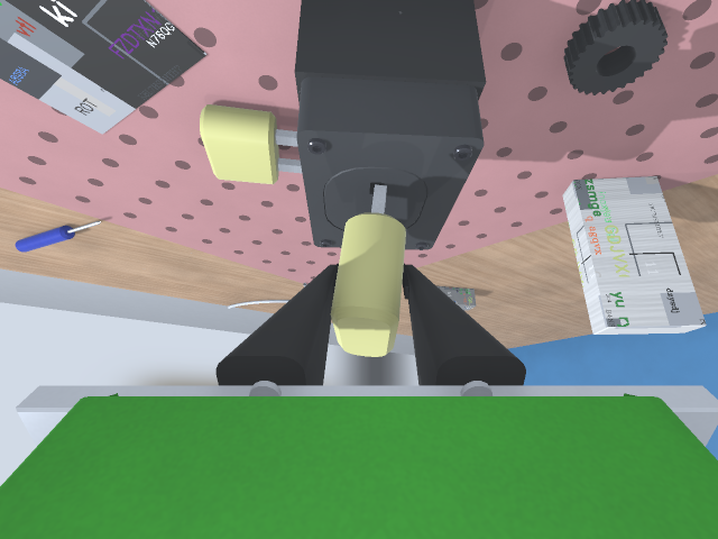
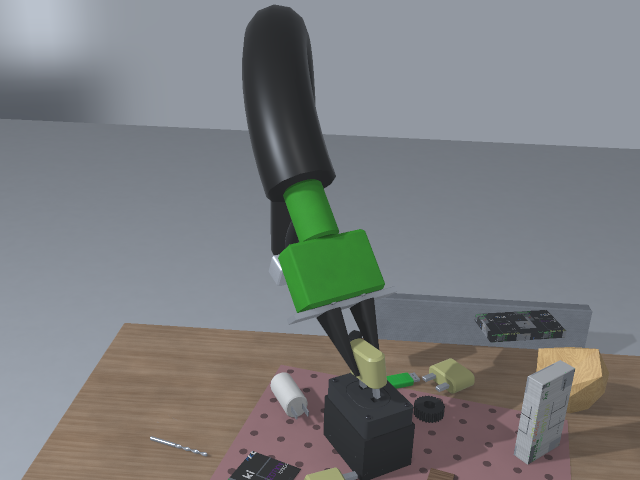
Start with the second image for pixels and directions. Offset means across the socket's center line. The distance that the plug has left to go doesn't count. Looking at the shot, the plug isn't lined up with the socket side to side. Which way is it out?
Right
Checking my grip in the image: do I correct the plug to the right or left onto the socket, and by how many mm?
Left, 2 mm
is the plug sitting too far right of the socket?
yes
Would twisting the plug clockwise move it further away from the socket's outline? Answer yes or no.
No
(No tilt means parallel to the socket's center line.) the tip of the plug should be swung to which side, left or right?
left
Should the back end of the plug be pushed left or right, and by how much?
Right, 8°
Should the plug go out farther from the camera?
No
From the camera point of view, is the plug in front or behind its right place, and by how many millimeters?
Behind, 1 mm
